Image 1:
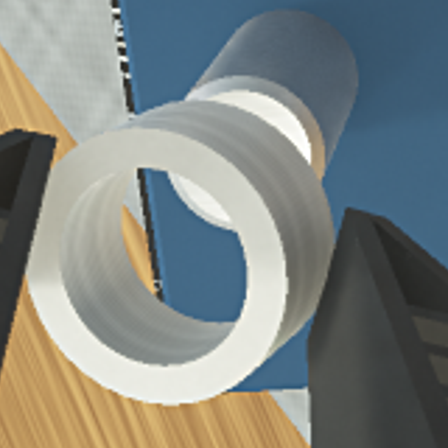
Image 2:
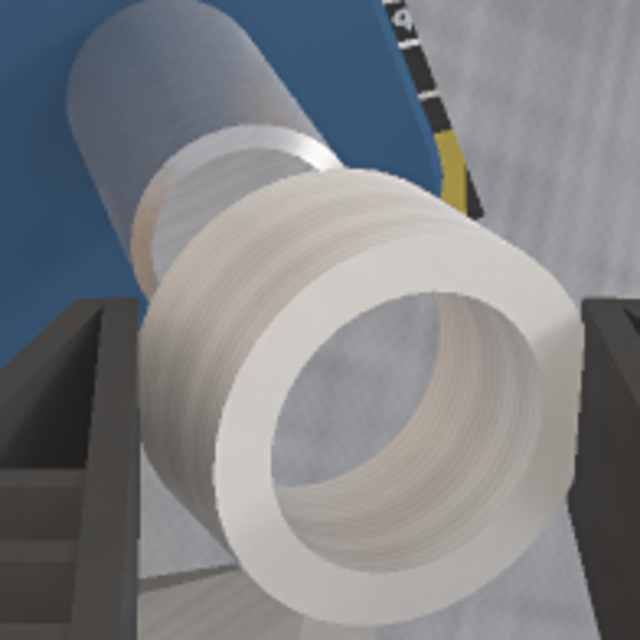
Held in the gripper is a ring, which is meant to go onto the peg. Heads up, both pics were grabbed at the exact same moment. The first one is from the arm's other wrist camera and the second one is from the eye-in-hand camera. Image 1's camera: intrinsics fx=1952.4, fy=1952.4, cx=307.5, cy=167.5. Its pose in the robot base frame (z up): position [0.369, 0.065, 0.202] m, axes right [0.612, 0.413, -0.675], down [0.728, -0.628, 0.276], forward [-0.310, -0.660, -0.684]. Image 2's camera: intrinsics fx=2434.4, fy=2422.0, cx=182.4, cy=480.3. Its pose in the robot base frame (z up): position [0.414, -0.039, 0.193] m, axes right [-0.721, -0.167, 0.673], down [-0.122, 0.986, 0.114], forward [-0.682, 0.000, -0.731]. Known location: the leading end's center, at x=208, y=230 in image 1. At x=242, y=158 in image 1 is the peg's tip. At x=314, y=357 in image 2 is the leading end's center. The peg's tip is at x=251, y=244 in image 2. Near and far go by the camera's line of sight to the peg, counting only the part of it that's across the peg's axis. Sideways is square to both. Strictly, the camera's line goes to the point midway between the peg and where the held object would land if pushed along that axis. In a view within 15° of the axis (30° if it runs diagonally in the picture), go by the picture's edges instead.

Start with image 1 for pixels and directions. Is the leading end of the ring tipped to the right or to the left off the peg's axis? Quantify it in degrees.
12° right

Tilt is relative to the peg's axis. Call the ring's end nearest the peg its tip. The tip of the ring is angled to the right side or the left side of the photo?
It is angled to the right side.

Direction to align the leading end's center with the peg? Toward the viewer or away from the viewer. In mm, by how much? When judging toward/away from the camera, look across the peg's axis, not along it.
0 mm
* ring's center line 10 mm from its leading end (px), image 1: x=159, y=263
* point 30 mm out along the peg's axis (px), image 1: x=181, y=265
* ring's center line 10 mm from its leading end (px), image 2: x=397, y=425
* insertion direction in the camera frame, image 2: [-0.18, -0.44, 0.88]
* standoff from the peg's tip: 19 mm
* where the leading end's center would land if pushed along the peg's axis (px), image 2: x=244, y=236
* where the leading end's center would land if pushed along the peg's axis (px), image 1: x=245, y=165

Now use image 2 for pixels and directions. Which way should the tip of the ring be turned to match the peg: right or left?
Right

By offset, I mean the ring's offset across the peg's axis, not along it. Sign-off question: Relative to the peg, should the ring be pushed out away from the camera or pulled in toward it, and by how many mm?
Out away from the camera, 1 mm

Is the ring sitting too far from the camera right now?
No
